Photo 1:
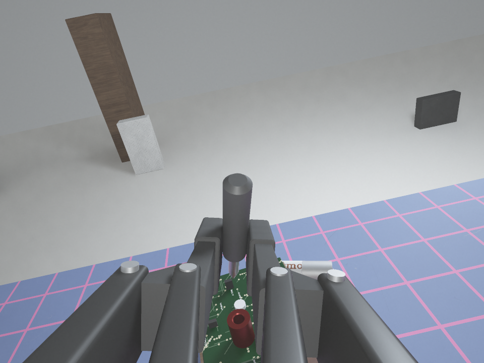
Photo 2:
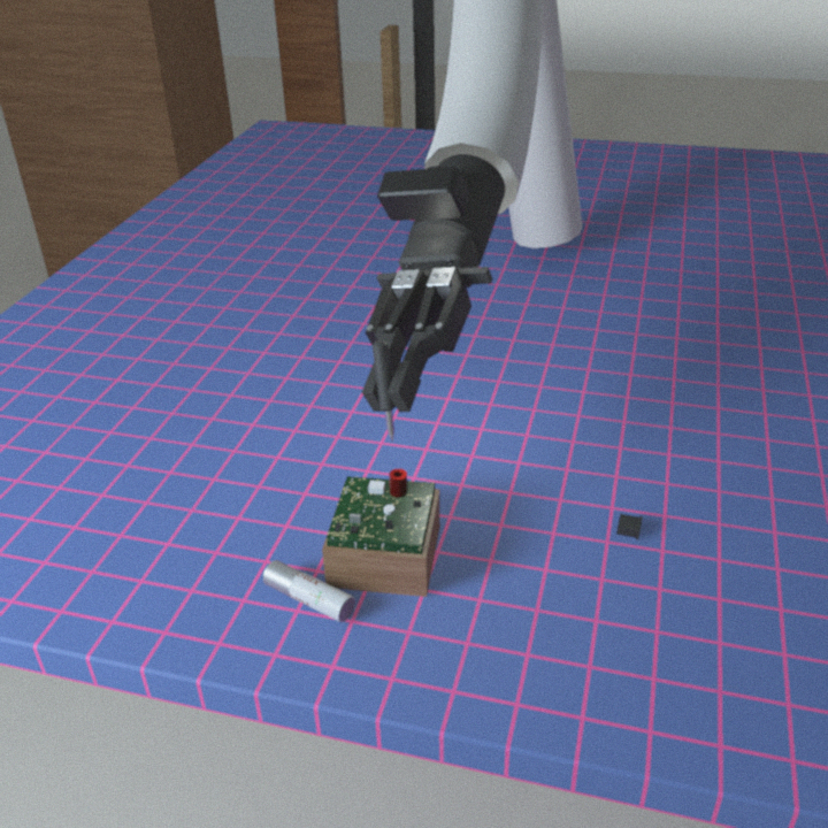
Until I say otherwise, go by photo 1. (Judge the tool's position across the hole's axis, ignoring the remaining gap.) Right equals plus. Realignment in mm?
-2.8 mm

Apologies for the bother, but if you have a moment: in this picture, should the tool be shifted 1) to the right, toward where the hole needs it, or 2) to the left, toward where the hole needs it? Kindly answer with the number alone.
2

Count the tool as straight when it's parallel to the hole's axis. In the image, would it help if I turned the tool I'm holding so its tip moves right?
Yes

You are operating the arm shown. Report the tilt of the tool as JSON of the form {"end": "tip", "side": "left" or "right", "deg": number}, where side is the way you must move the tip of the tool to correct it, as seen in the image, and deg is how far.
{"end": "tip", "side": "right", "deg": 8}

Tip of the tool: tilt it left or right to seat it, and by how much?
Right by 8°

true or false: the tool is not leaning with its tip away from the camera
false
